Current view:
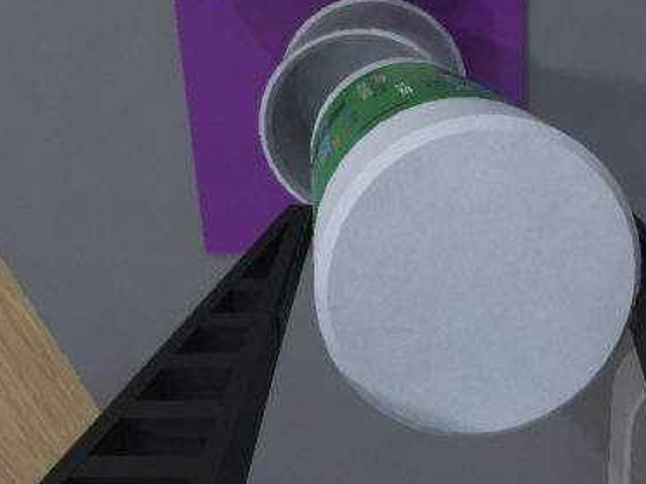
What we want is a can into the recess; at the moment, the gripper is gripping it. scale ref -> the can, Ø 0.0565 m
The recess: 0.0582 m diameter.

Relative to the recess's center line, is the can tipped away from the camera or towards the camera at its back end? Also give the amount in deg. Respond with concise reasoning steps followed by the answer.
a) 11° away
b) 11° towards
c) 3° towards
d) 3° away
Leading end at (403, 148)
50 mm back along its center line: (428, 189)
If it were straight, that would be at (395, 222)
The difference has a component of 35.6 px towards the camera
At about 3.74 px/mm, that's 35.6 / 3.74 = 9.5 mm
Its back end leans asin(9.5 / 50) = 11° that way, so its leading end points away from the camera
So: b

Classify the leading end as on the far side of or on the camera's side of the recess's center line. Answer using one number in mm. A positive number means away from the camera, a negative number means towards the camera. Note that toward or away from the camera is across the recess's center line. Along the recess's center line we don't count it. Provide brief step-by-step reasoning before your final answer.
Leading end at (403, 148), recess at (362, 129)
Gap along the axis ≈ 8.5 mm
Pushed straight in, it lands at (404, 138)
Its miss has a component of 1.5 px away from the camera
Scale that way ≈ 2.95 px/mm
Offset = 1.5 / 2.95 = 0.5 mm
So: 0.5

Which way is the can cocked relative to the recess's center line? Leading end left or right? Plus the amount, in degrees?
Left, 7°

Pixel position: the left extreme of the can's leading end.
(319, 134)

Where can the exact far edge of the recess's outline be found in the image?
(347, 211)

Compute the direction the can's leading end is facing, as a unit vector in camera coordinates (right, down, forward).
[-0.16, -0.11, 0.98]
